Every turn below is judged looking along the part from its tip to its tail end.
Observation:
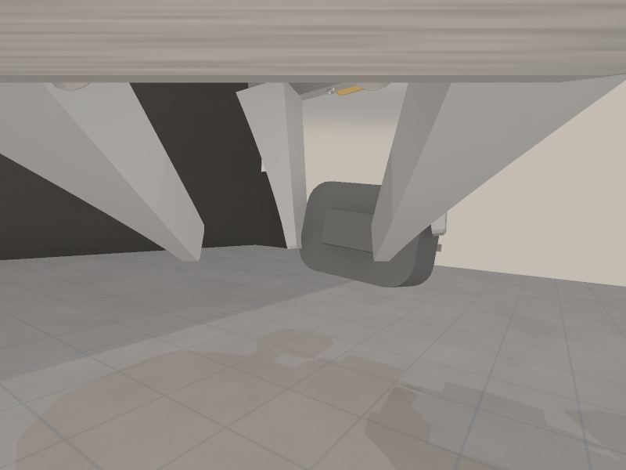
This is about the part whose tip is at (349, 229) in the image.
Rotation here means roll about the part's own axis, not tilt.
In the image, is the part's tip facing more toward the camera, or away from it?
toward
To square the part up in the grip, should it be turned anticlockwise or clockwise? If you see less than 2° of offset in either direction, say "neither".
anticlockwise
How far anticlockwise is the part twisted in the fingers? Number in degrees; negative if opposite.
-16
